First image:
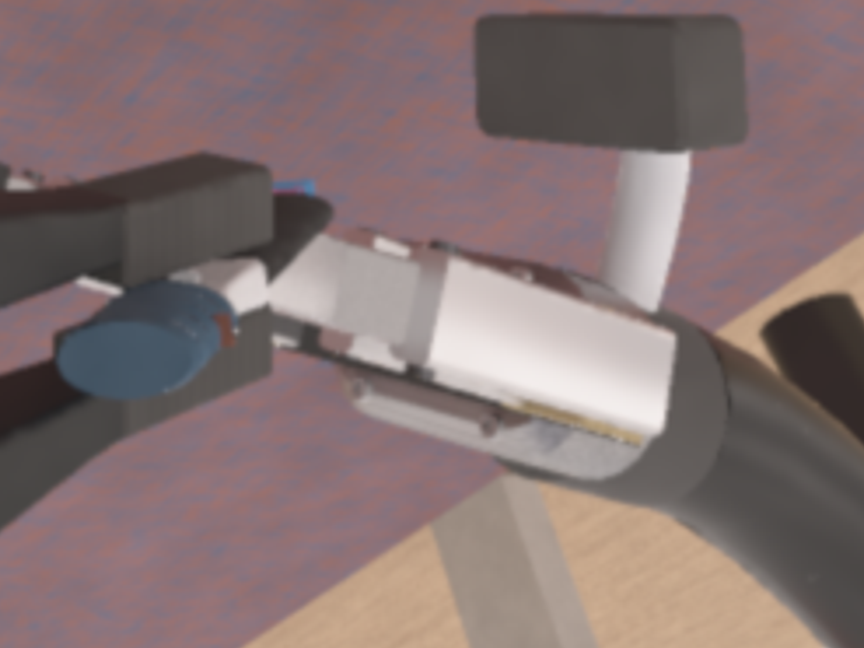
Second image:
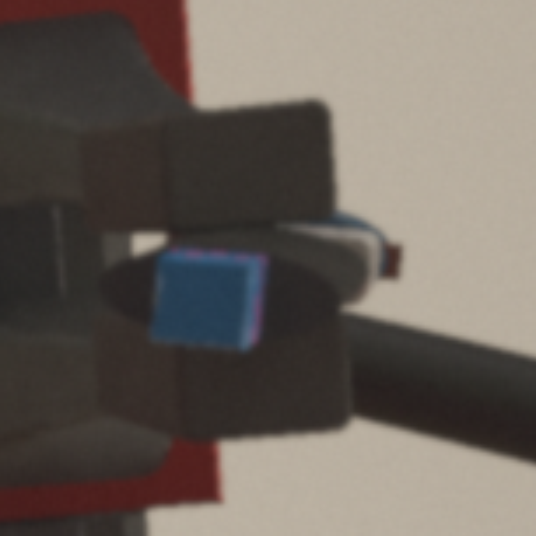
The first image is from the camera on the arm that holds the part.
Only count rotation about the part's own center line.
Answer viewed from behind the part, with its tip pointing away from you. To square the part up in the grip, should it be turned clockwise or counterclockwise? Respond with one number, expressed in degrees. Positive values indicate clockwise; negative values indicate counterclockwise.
9

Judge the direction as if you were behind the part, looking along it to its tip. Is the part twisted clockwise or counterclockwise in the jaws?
Counterclockwise
